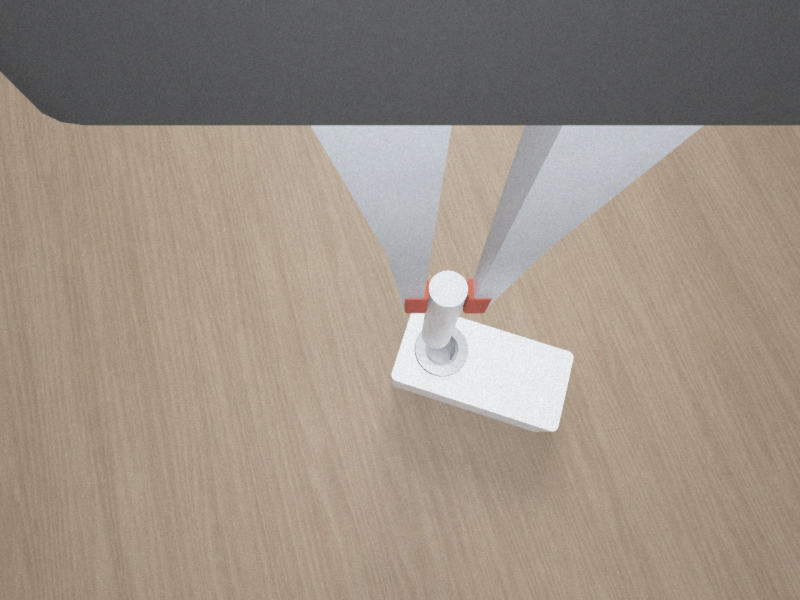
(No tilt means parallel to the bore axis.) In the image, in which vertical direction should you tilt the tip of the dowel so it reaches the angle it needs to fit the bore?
Up
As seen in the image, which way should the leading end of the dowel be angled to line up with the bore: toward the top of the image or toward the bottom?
top
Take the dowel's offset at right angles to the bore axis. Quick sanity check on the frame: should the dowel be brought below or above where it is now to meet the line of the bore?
Below
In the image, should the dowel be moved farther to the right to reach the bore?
Yes
